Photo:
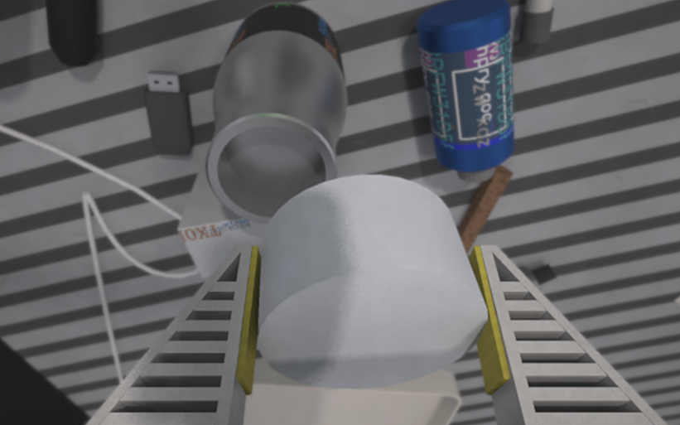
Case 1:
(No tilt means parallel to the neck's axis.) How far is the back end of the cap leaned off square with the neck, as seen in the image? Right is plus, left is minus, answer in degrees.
3°

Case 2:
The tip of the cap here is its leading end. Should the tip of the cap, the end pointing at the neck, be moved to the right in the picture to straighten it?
Yes

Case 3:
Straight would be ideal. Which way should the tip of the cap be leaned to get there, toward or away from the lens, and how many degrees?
Away from the lens, 8°

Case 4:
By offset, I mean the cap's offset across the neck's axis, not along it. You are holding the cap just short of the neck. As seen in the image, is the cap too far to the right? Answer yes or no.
Yes

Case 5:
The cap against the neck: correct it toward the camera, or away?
away

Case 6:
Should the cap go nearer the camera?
No

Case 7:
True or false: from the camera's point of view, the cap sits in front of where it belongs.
True
